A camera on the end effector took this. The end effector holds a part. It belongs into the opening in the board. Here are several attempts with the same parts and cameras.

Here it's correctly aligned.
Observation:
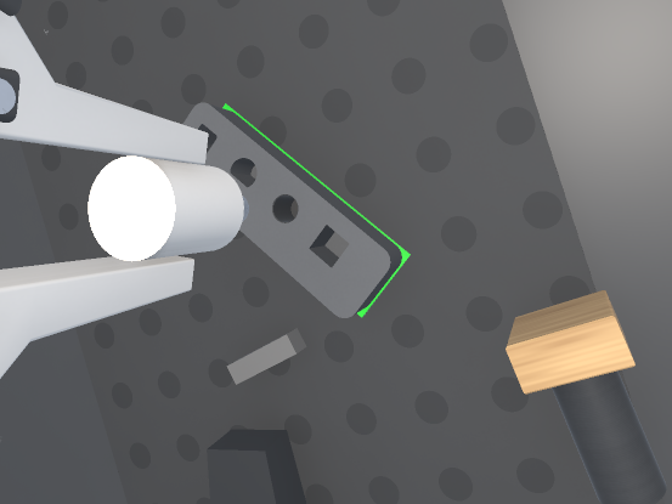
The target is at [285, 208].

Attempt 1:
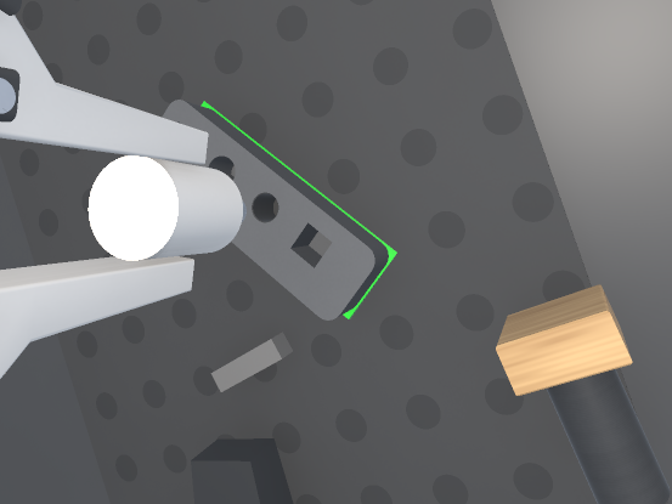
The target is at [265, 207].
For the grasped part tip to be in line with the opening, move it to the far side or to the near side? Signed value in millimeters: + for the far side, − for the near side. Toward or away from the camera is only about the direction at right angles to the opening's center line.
2

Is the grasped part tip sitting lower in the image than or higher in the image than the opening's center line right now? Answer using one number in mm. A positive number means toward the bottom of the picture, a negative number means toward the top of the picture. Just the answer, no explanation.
1

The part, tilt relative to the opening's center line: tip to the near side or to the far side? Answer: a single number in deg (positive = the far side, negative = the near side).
2
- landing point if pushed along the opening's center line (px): [271, 211]
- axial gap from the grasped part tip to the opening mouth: 22 mm

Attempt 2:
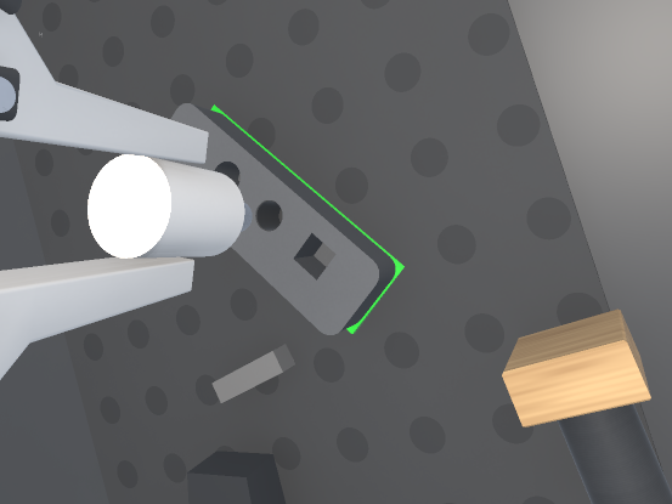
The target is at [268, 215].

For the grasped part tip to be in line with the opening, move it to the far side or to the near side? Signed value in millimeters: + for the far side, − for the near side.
1

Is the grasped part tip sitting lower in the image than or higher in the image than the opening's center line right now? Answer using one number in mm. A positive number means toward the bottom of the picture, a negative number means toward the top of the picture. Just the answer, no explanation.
0

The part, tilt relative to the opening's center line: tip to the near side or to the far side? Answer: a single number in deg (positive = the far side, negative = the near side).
0
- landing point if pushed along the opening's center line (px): [273, 217]
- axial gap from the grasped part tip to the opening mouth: 17 mm

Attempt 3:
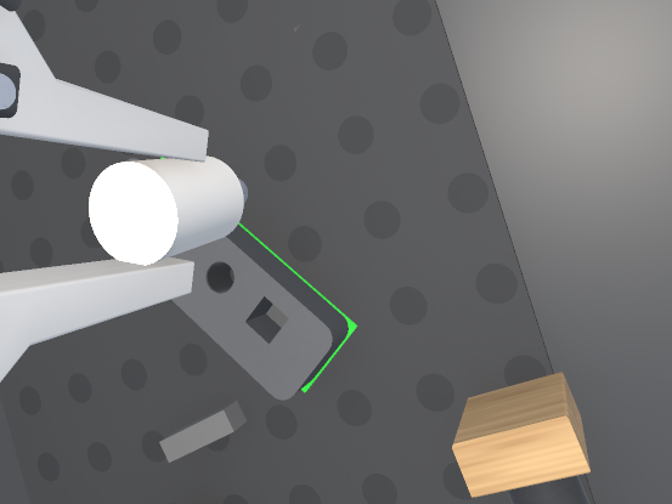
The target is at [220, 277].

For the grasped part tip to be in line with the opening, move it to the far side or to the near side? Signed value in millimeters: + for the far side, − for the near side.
13

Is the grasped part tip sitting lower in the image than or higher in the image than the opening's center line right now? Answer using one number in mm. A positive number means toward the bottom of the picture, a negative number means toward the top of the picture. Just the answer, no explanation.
-24

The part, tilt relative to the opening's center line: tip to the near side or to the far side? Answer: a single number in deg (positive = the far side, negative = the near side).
-2
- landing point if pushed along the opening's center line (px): [256, 194]
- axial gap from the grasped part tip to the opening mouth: 13 mm

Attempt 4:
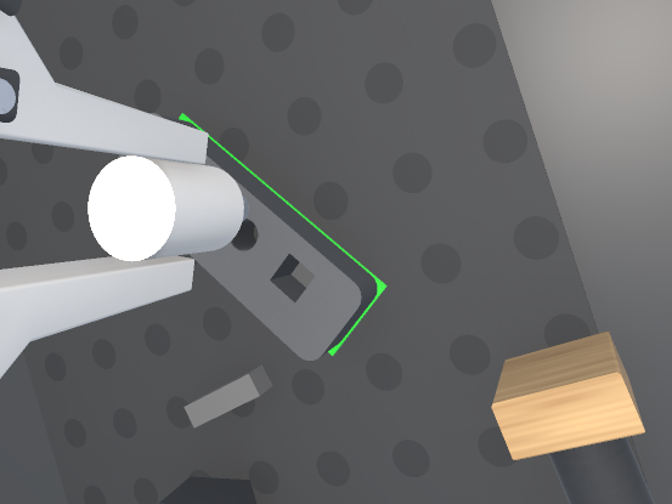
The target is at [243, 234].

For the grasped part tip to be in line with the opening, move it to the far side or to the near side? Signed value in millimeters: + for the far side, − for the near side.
3

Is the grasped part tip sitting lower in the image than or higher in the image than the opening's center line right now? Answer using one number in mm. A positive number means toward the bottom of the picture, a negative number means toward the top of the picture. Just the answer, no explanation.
-7

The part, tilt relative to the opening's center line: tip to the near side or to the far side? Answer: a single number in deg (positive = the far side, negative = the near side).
0
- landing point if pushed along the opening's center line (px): [250, 208]
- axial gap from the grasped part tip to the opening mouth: 7 mm

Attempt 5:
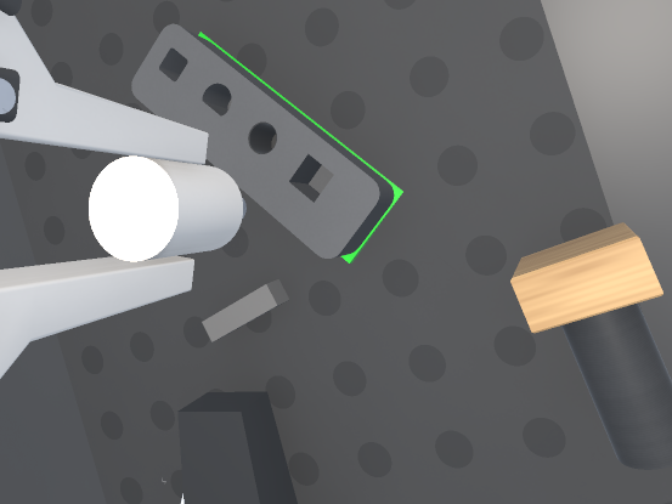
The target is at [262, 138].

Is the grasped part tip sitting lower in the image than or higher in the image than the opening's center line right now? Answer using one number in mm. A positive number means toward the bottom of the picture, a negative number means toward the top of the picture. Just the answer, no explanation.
21

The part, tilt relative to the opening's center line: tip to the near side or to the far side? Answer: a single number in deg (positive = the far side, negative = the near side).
2
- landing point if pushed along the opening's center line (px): [254, 208]
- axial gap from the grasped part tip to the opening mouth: 11 mm

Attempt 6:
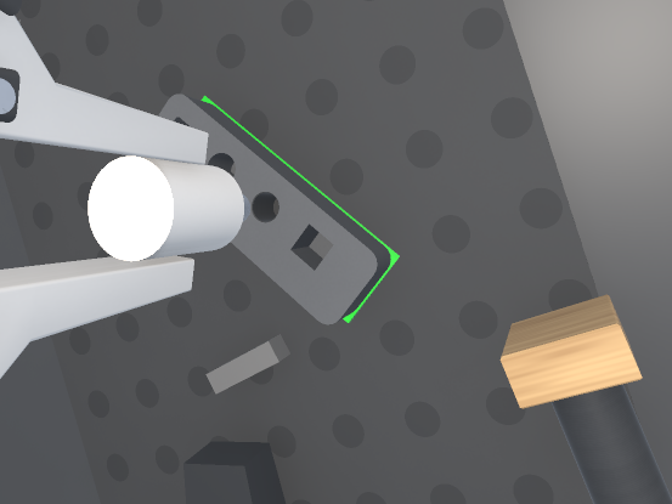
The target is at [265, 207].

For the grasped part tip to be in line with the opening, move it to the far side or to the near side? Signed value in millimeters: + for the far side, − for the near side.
1

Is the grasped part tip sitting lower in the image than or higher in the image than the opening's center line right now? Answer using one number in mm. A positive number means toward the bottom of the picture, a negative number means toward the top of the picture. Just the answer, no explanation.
0

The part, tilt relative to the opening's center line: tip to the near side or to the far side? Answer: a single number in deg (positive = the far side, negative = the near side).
-1
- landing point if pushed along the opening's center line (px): [269, 208]
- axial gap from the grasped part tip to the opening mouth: 18 mm

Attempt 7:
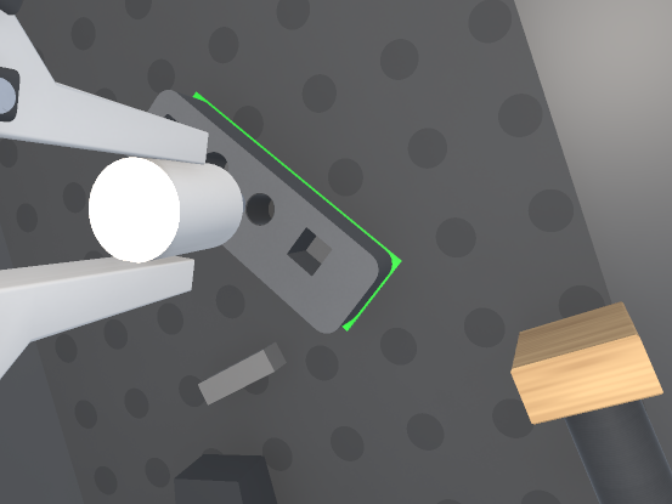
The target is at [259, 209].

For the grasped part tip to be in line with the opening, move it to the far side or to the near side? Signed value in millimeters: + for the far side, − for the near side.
-3

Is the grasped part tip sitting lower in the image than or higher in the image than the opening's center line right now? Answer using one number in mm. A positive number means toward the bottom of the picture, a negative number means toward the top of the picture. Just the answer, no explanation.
-1

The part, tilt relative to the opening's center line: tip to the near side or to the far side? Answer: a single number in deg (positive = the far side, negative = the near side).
2
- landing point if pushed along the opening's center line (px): [250, 204]
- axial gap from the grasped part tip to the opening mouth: 10 mm
